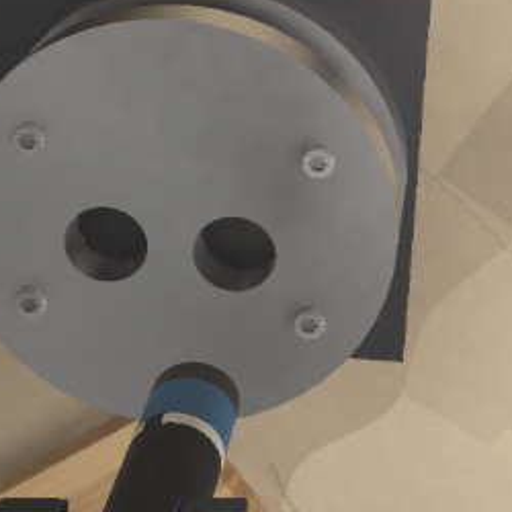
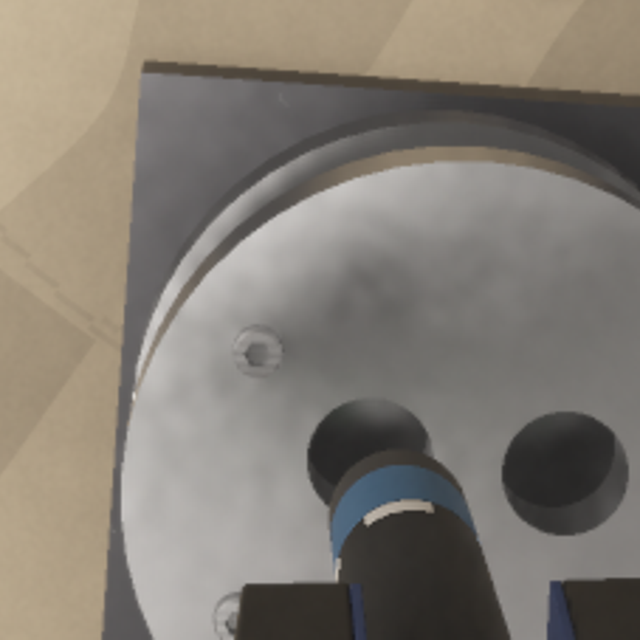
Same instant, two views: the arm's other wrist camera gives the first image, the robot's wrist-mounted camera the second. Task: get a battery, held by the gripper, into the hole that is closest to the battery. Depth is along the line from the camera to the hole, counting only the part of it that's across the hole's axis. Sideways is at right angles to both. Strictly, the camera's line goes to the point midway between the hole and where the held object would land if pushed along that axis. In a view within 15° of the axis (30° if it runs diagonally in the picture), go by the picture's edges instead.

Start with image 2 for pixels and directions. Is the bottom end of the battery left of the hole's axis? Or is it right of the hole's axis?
Right
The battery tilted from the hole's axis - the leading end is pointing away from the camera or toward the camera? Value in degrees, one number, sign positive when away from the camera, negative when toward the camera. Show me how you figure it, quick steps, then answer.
Leading end at [398, 516]
10 mm back along its center line: [412, 579]
If it were straight, that would be at [411, 582]
The difference has a component of 3.2 px toward the camera
At about 14.13 px/mm, that's 3.2 / 14.13 = 0.2 mm
Its rear end leans asin(0.2 / 10) = 1° that way, so its leading end points away from the camera
=> 1
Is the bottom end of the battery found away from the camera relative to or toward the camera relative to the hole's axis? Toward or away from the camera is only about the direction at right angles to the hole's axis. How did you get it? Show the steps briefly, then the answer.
Image 2: leading end at [398, 516], hole at [370, 460]
Image 1: leading end at [196, 397], hole at [234, 254]
Let g be the gap along the axis, d the offset away from image 2's camera, and s the offset to the right in image 2
s ≈ 1.3 mm
In image 2 it looks 4.2 mm out along the axis: 0.4 g + 0.92 d - 0.01 s = 4.2
In image 1 it looks 16.7 mm out along the axis: 0.53 g - 0.72 d + 0.45 s = 16.7
Solving: g = 23.0 mm, d = -5.4 mm
=> Toward
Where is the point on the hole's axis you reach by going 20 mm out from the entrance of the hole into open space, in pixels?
[391, 570]
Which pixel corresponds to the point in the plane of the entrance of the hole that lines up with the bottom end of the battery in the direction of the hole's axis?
[372, 397]
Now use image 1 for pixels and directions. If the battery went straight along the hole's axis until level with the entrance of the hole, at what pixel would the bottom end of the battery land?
[234, 291]
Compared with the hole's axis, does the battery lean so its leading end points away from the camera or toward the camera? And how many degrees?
1° toward
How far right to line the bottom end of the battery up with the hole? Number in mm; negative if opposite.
-1.7
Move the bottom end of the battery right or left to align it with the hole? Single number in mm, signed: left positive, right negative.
1.7
